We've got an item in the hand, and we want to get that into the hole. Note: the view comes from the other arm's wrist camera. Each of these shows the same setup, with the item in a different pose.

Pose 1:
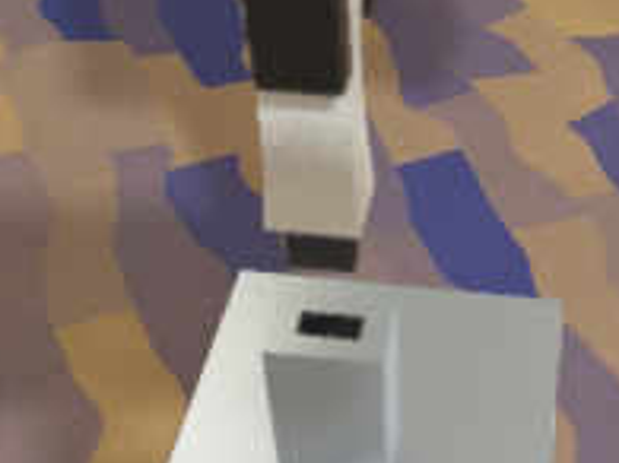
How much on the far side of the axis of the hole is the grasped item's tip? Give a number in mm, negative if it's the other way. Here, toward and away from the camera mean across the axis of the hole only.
0.0
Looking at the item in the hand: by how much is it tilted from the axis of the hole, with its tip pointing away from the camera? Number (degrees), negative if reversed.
0
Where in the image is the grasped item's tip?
[324, 259]
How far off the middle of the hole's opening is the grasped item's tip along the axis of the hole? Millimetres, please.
14.6 mm

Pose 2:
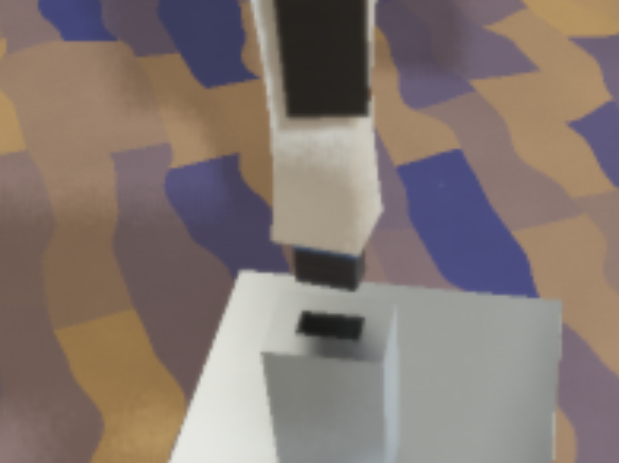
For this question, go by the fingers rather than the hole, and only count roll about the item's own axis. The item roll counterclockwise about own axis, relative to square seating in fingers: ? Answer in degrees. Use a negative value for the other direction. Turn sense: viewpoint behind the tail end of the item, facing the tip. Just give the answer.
-16
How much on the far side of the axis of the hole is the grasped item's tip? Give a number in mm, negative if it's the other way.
+5.4
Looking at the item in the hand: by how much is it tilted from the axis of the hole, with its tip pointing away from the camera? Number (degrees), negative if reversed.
-5
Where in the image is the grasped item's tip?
[331, 278]
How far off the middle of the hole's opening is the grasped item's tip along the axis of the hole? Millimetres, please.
5.8 mm
